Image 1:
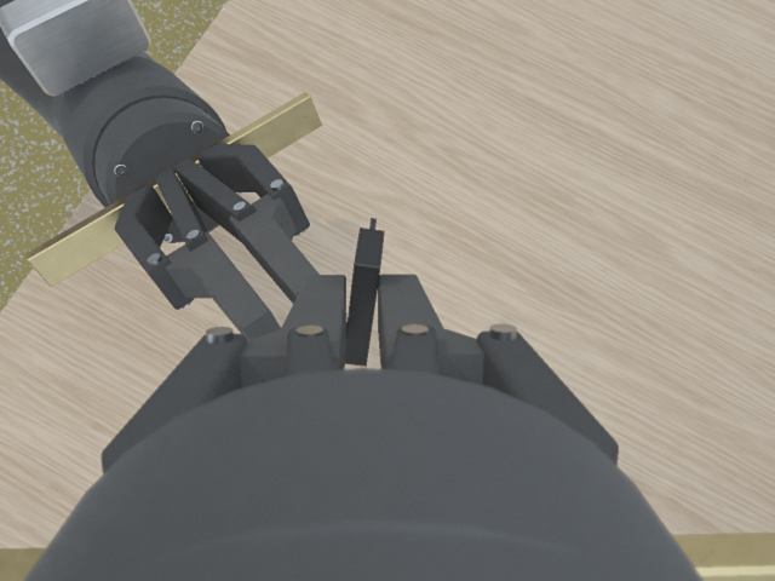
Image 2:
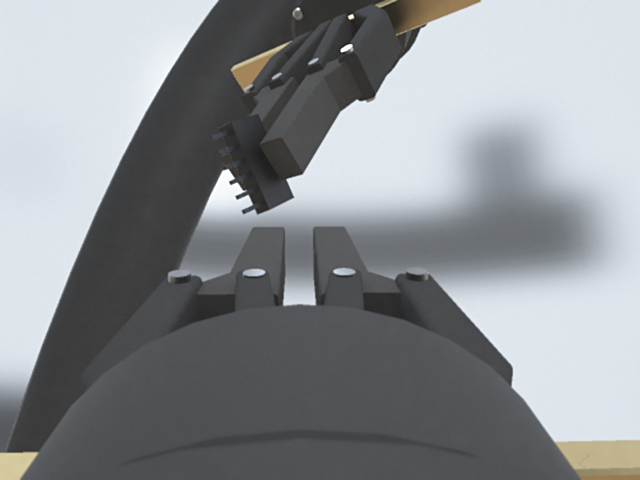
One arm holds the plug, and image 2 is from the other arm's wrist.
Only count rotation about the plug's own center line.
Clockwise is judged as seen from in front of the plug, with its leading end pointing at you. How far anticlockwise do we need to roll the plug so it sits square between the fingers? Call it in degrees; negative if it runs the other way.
-6

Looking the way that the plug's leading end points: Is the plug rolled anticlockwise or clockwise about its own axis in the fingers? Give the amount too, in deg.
6° clockwise

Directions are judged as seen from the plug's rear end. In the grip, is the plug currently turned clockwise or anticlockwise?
clockwise
